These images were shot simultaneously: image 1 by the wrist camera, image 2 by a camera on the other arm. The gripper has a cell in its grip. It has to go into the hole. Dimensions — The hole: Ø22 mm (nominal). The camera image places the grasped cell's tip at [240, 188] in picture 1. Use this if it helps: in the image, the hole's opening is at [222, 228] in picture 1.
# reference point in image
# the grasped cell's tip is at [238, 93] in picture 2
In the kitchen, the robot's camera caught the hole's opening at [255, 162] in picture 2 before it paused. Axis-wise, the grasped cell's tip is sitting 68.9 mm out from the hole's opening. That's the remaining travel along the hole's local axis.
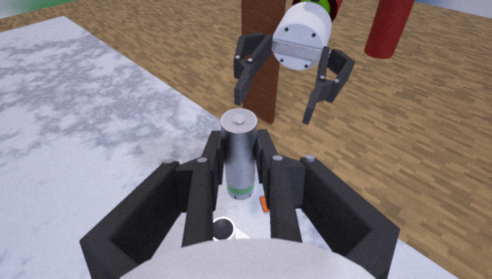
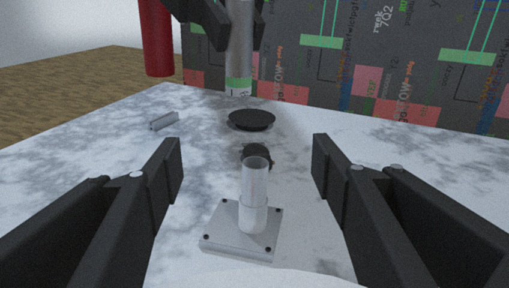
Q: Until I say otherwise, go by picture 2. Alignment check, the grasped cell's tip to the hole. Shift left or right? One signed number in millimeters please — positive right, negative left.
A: 17.5
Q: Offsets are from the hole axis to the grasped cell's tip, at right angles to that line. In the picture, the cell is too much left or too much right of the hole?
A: Too much left
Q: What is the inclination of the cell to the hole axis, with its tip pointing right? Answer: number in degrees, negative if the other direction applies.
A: 0
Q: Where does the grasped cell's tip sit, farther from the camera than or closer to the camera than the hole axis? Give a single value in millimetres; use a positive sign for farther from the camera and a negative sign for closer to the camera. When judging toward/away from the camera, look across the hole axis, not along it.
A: -6.7
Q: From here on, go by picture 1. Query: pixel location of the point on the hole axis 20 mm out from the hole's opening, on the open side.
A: [220, 218]
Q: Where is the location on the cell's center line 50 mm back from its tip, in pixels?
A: [239, 143]
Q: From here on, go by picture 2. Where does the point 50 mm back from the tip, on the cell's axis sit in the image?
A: [239, 28]
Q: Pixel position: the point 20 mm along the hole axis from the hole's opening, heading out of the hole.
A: [256, 143]
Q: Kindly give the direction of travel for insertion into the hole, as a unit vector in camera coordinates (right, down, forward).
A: [-0.05, 0.89, 0.46]
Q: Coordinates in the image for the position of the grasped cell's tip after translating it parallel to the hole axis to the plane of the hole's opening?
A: [236, 165]
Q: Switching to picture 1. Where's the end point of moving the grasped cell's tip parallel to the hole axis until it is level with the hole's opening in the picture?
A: [241, 229]
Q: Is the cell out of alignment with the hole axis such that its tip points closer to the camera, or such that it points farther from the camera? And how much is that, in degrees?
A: Farther, 1 degree
